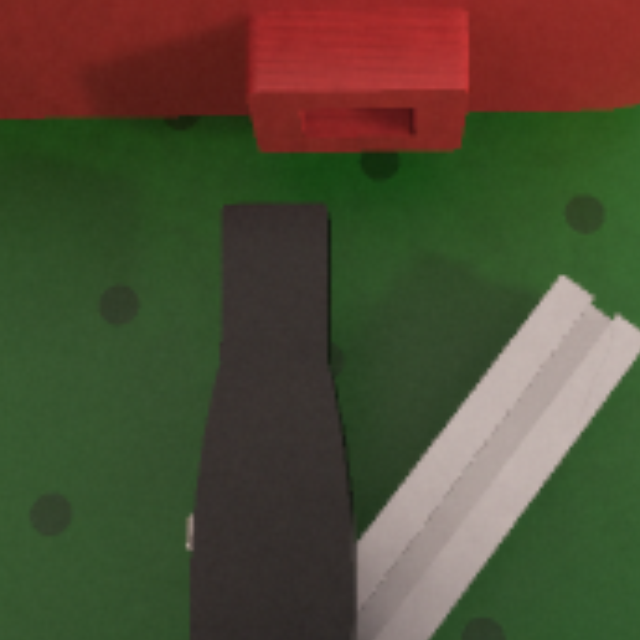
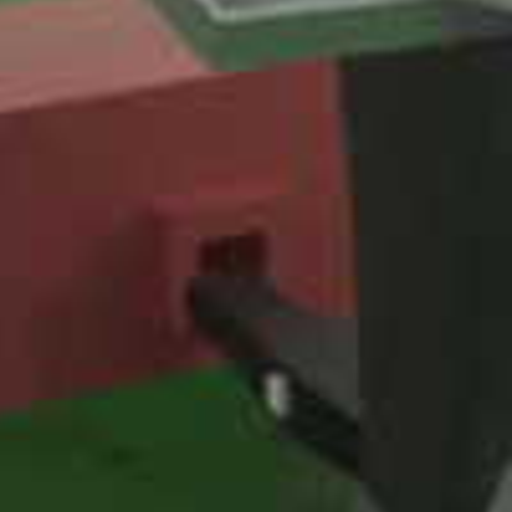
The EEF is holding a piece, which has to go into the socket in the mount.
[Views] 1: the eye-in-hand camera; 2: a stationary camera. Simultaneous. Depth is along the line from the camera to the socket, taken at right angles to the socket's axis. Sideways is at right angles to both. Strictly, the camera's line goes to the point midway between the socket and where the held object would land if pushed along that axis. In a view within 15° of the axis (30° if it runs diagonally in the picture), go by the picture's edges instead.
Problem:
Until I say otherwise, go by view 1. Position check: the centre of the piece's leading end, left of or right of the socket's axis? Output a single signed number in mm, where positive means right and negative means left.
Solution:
-7.4
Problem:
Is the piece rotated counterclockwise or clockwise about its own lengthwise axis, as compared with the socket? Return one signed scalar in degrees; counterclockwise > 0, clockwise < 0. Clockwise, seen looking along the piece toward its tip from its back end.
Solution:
+2
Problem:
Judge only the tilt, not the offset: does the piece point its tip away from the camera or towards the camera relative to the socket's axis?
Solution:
Towards
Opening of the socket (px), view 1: [358, 122]
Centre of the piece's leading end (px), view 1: [277, 210]
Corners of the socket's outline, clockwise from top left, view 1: [299, 109], [417, 107], [415, 135], [302, 137]
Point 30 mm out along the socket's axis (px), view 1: [362, 452]
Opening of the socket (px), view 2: [232, 261]
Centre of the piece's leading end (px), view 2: [214, 293]
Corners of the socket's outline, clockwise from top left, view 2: [198, 242], [265, 228], [265, 280], [198, 295]
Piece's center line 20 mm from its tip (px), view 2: [291, 353]
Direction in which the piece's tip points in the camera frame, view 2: [-0.52, -0.40, 0.75]
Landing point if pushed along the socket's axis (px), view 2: [184, 273]
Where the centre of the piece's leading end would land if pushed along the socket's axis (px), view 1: [278, 124]
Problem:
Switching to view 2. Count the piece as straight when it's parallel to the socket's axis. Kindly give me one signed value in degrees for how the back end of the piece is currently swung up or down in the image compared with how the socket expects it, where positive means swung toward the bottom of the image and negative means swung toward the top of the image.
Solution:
+3°
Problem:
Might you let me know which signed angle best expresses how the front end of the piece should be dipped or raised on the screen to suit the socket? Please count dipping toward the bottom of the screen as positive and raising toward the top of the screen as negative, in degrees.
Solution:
+3°
